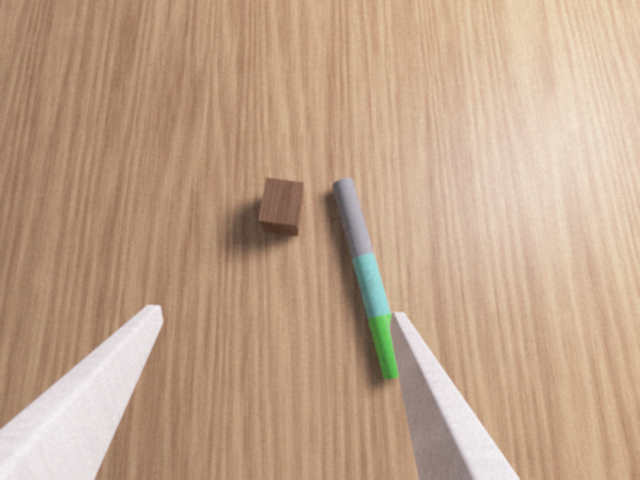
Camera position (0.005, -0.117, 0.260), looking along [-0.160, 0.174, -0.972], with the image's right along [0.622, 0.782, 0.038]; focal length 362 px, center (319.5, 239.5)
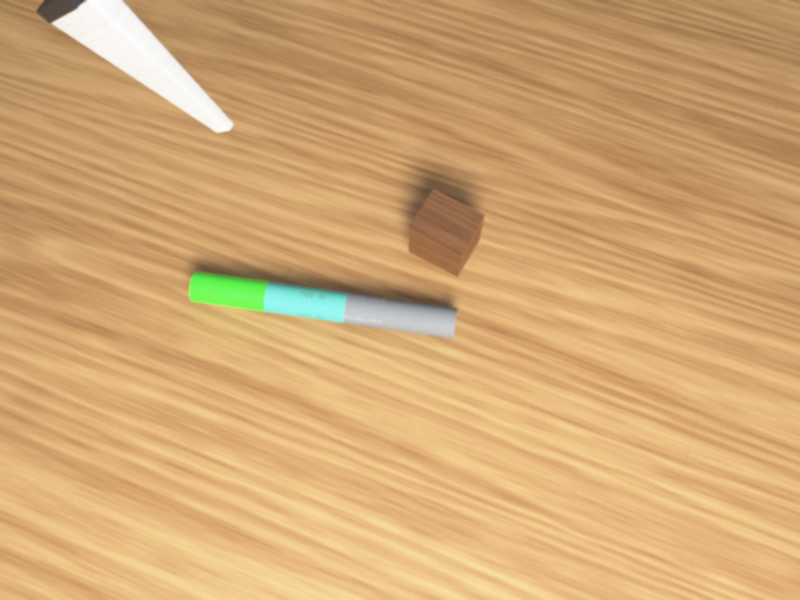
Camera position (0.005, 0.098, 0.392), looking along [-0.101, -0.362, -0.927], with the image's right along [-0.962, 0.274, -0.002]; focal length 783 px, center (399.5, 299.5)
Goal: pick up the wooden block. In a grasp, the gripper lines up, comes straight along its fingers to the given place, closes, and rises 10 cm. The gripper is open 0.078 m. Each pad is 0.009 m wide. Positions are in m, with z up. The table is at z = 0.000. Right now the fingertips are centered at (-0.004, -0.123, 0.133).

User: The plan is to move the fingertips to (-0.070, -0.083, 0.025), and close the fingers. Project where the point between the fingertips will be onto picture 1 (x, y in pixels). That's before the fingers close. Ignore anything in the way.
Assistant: (277, 206)

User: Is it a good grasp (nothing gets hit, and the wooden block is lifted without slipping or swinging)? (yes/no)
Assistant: yes

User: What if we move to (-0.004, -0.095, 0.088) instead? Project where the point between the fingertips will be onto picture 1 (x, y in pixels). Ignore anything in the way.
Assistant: (330, 283)

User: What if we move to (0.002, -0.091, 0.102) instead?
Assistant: (350, 283)

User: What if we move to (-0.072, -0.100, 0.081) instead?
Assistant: (241, 188)

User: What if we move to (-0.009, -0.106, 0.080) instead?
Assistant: (306, 291)
